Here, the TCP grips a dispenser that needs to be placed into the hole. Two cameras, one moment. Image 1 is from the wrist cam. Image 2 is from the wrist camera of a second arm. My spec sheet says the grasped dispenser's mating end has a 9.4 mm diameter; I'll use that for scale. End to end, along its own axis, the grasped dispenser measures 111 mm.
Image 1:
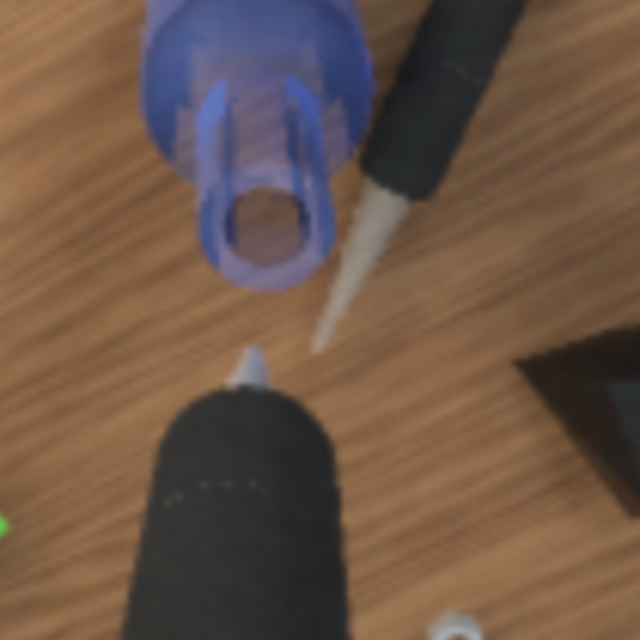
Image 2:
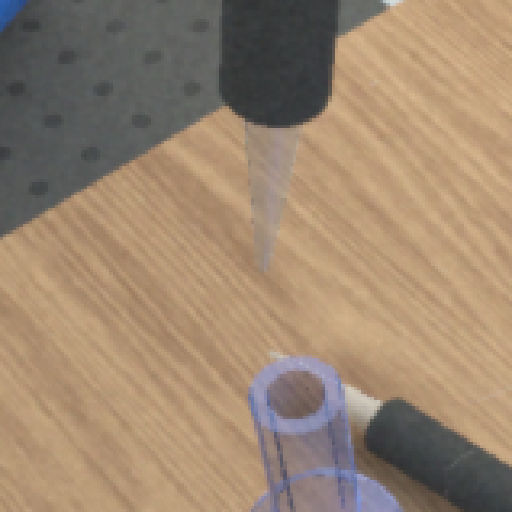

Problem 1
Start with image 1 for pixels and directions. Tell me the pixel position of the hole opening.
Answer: (267, 227)

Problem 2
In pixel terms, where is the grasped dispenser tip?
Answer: (252, 355)

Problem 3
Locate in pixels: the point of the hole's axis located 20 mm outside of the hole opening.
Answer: (272, 297)

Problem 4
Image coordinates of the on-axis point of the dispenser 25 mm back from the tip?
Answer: (248, 431)

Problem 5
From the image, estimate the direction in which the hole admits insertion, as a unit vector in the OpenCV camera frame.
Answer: [0.02, -0.32, 0.95]

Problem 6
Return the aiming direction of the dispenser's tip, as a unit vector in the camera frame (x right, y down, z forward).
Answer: [0.06, -0.16, 0.99]

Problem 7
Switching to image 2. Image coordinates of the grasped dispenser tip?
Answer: (263, 268)

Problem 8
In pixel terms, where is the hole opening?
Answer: (295, 394)

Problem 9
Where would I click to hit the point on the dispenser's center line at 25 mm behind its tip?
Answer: (271, 150)

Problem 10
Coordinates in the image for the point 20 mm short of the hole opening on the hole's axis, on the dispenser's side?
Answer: (282, 323)

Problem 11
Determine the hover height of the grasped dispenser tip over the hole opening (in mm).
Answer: 31.4 mm

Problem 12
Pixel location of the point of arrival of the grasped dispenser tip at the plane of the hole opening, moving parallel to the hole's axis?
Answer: (286, 384)

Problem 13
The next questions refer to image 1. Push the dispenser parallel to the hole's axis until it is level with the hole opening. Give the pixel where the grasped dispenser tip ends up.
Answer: (246, 237)

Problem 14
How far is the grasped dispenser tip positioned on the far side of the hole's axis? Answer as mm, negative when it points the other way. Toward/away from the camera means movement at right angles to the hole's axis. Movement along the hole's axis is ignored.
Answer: 1.2

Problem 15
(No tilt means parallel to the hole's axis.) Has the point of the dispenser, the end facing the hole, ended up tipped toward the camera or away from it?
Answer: Away from it

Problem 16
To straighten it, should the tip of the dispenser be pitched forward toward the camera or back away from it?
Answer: The tip should be pitched forward toward the camera.

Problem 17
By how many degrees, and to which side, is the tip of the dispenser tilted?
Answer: 2° to the right

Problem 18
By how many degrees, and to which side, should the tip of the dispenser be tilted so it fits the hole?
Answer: 2° to the left

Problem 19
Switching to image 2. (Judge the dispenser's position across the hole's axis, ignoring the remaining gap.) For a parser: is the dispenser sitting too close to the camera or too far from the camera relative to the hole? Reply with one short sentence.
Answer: It is too far from the camera.

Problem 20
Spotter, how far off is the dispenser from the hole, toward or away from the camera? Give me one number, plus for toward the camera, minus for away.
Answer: -2.4 mm

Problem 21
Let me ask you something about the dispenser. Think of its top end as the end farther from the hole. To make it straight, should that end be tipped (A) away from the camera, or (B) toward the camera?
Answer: B
